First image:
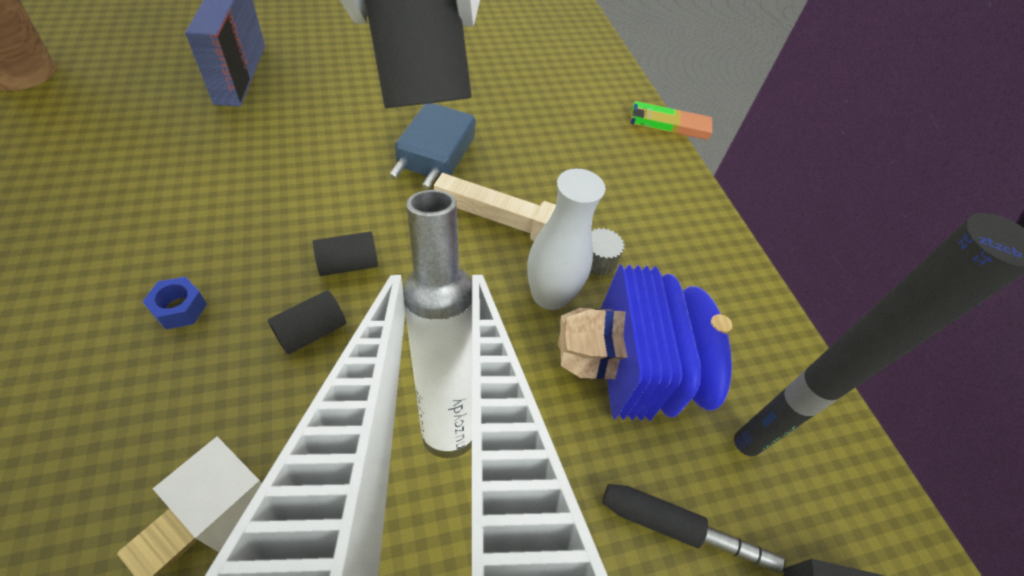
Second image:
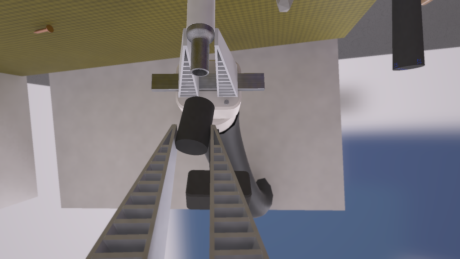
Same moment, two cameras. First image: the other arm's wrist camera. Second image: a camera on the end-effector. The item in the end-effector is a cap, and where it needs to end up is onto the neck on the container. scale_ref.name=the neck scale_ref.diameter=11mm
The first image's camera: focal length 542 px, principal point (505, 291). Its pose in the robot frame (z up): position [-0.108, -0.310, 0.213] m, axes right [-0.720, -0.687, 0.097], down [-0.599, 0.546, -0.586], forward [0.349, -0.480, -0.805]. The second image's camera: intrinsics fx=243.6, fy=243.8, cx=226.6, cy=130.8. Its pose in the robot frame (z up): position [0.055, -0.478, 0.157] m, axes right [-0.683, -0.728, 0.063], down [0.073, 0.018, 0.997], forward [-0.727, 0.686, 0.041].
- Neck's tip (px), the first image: (431, 201)
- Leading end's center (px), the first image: (428, 103)
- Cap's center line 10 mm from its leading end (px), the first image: (420, 48)
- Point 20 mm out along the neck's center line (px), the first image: (424, 112)
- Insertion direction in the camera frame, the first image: [-0.02, 0.77, 0.64]
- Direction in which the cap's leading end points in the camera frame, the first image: [0.11, 0.93, 0.35]
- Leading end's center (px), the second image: (199, 105)
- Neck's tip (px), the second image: (199, 72)
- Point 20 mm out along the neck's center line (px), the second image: (198, 104)
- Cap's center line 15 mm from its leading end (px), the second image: (195, 127)
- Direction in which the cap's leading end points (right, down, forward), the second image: [0.11, -0.85, 0.52]
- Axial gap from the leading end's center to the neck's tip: 21.2 mm
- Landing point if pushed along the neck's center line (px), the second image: (200, 71)
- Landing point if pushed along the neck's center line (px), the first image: (435, 197)

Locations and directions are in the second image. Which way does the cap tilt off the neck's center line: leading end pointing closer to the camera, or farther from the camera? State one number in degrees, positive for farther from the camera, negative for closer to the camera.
+19

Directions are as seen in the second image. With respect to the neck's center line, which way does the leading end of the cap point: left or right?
Right

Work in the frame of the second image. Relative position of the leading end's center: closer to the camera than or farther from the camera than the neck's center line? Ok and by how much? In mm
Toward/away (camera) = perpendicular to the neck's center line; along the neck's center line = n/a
1.8 mm closer

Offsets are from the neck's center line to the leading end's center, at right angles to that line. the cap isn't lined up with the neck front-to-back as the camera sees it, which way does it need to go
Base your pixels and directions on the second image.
back, away from the camera
